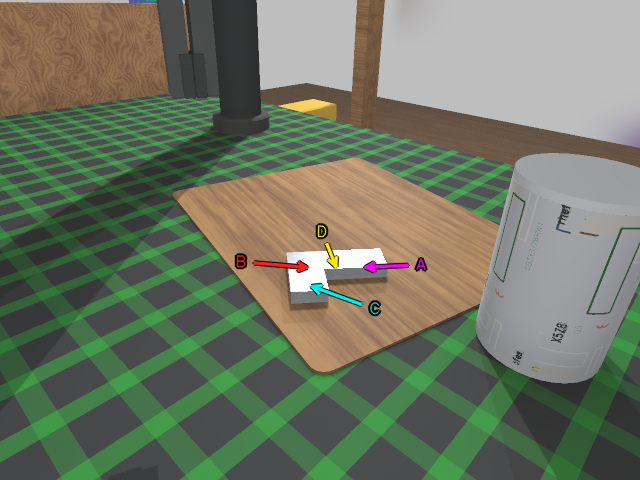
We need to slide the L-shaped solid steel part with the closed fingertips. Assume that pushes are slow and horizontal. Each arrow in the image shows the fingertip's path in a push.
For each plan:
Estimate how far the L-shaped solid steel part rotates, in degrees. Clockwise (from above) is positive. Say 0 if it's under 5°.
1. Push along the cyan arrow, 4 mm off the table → 31
